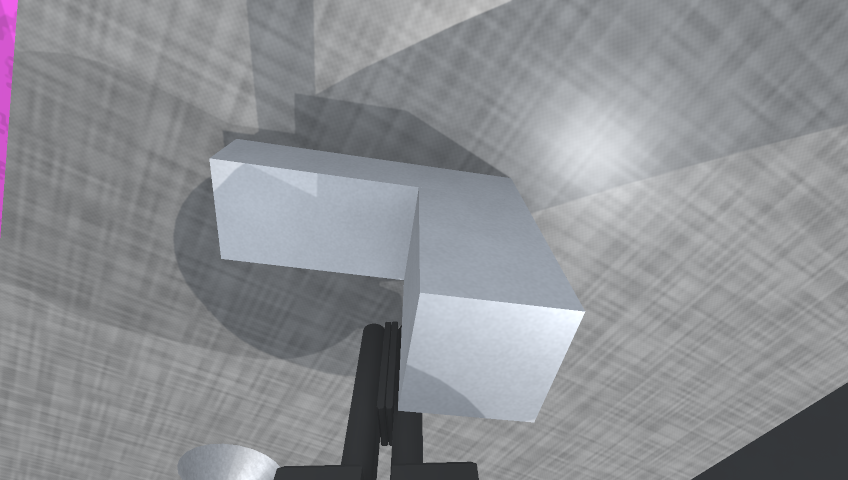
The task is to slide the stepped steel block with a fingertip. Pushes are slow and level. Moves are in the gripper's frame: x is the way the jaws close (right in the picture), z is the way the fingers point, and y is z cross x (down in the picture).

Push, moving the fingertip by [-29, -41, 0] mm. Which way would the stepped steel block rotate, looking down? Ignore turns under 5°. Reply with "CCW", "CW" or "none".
CW
